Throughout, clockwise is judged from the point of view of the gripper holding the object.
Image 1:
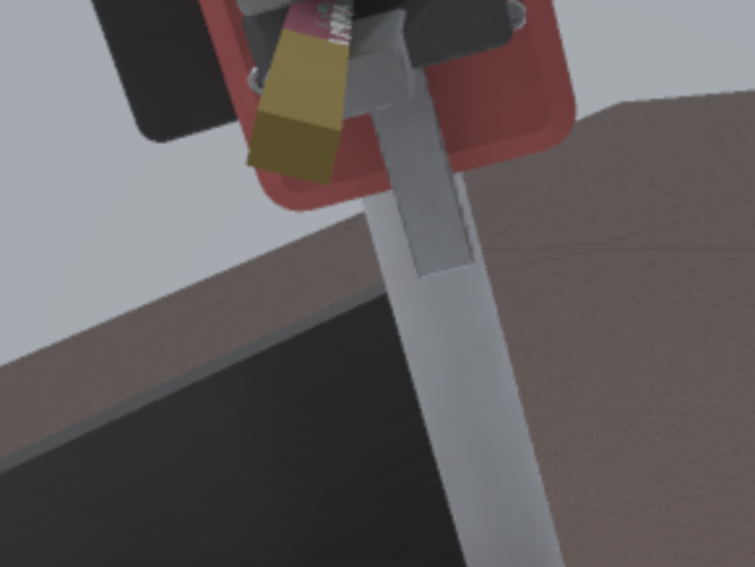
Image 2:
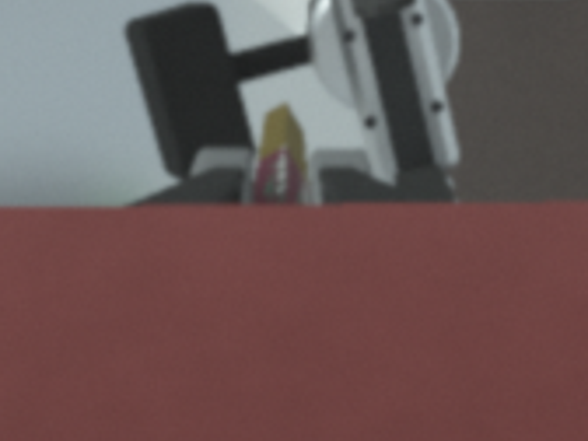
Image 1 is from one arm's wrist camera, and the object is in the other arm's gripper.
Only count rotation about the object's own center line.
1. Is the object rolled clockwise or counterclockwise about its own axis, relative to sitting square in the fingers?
counterclockwise

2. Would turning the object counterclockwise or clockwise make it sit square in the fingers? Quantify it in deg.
clockwise, 29°

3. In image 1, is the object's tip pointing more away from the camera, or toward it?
toward
